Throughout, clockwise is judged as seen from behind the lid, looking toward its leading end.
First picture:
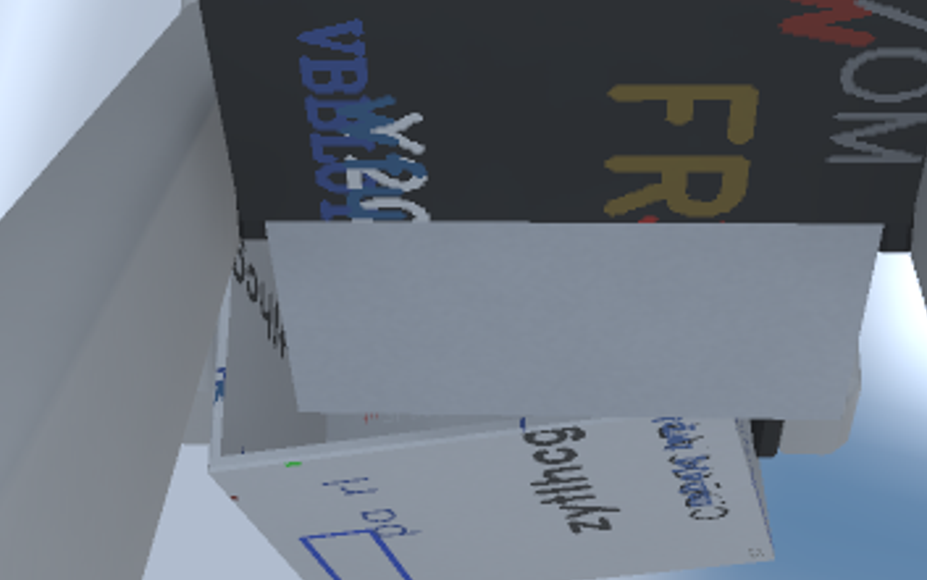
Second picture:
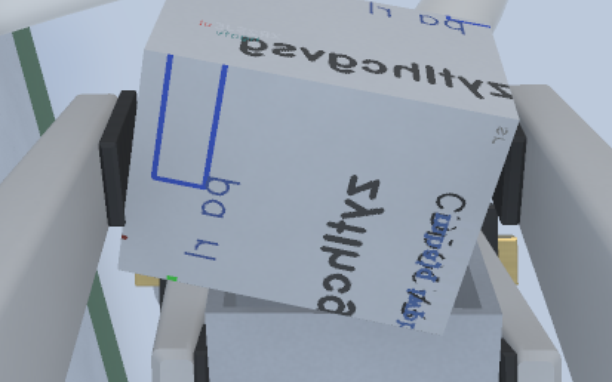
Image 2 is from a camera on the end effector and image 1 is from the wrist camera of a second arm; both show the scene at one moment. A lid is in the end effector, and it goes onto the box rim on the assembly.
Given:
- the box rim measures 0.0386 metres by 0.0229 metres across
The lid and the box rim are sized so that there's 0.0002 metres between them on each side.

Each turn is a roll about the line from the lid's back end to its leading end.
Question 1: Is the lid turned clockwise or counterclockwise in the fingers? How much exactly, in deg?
clockwise, 3 deg

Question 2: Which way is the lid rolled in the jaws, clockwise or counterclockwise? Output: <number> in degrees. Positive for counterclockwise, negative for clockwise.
-3
